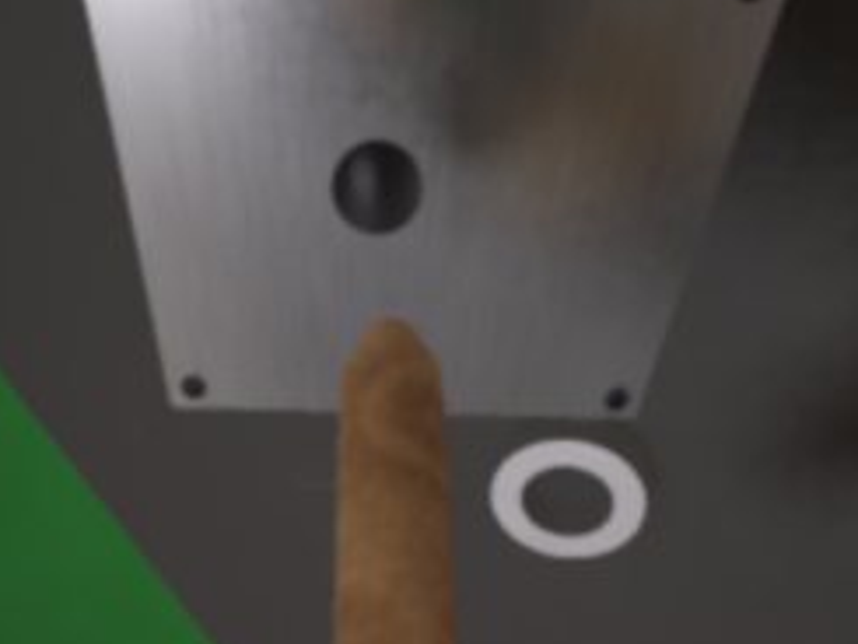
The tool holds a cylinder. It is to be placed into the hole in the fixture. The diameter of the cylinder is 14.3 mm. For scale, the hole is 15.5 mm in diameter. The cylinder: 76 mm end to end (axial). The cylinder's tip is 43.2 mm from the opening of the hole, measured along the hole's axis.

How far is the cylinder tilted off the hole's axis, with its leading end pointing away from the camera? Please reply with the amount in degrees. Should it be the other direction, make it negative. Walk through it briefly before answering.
Leading end at (390, 343)
50 mm back along its center line: (395, 627)
If it were straight, that would be at (395, 627)
The difference has a component of 0.0 px closer to the camera
At about 5.1 px/mm, that's 0.0 / 5.1 = 0.0 mm
Its tail end leans asin(0.0 / 50) = 0° that way
Answer: 0
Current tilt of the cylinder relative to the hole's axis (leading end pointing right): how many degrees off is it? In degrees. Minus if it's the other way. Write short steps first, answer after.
Leading end at (390, 343)
50 mm back along its center line: (395, 627)
If it were straight, that would be at (395, 627)
The difference has a component of 0.0 px right
At about 8.45 px/mm, that's 0.0 / 8.45 = 0.0 mm
Its tail end leans asin(0.0 / 50) = 0° that way
Answer: 0
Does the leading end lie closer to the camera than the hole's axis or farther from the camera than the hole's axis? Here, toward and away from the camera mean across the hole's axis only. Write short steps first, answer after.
Leading end at (390, 343), hole at (377, 189)
Gap along the axis ≈ 43.2 mm
Pushed straight in, it lands at (387, 167)
Its miss has a component of 22.1 px closer to the camera
Scale that way ≈ 6.29 px/mm
Offset = 22.1 / 6.29 = 3.5 mm
Answer: Closer
